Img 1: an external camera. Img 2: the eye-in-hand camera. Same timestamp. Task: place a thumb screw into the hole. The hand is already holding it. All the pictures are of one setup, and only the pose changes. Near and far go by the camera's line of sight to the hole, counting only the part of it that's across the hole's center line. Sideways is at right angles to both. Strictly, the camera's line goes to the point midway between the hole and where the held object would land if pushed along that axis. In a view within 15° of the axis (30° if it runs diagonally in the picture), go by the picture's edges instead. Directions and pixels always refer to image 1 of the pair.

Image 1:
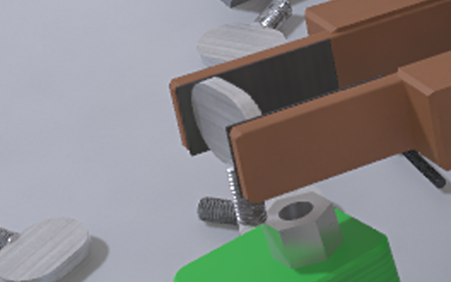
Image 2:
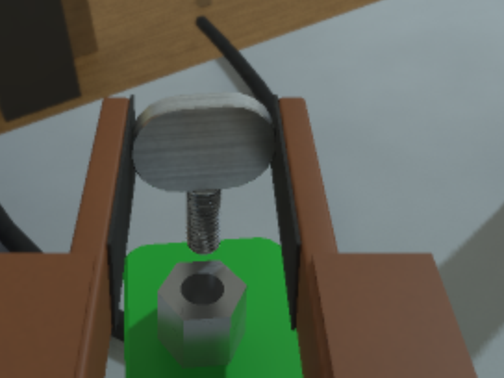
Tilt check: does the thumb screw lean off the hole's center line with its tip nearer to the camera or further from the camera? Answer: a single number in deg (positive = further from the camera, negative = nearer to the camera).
-1
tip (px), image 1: [253, 221]
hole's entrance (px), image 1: [295, 210]

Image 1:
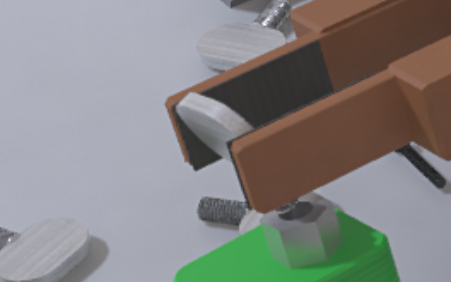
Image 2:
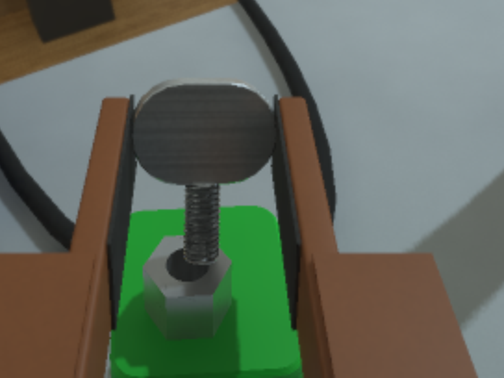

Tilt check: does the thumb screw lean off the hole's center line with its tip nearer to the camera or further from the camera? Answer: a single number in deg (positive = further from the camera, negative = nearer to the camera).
6
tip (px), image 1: [287, 203]
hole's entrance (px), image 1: [295, 210]

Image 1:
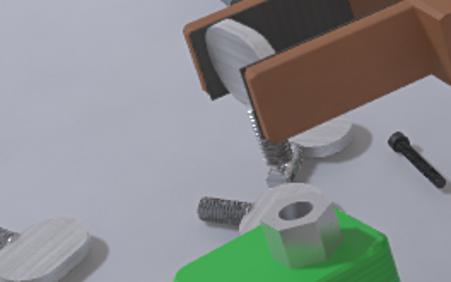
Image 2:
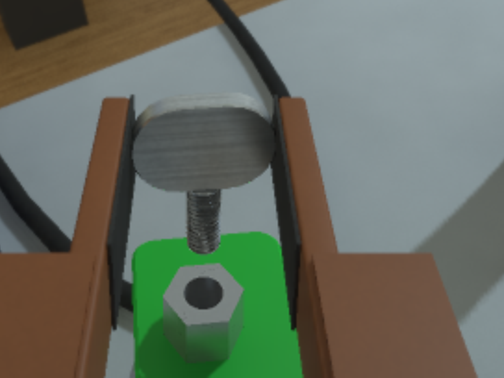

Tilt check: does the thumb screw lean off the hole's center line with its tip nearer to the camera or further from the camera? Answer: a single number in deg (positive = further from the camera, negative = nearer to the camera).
0
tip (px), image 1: [279, 160]
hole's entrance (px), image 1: [295, 210]

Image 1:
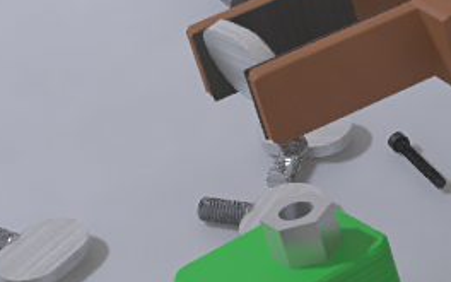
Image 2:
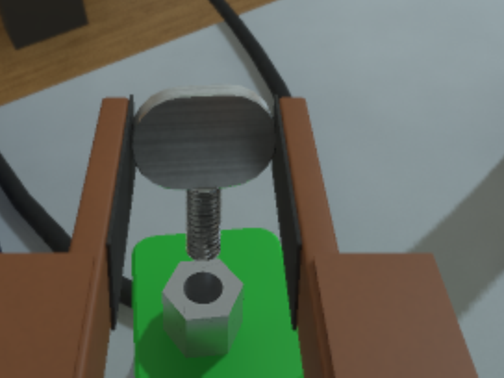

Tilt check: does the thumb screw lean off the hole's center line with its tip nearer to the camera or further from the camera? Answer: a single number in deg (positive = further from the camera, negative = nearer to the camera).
3
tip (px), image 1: [295, 150]
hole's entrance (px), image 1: [295, 210]
